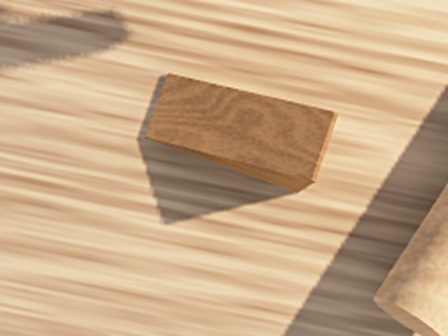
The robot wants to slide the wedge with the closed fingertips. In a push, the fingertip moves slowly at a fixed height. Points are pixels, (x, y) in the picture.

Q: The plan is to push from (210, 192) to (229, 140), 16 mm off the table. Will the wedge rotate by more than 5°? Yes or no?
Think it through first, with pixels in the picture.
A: In the picture, it goes mostly up.
The center of mass is at (259, 136).
The push's line passes left of the center of mass.
Pushing up, left of the center of mass, turns it clockwise.
Answer: Yes
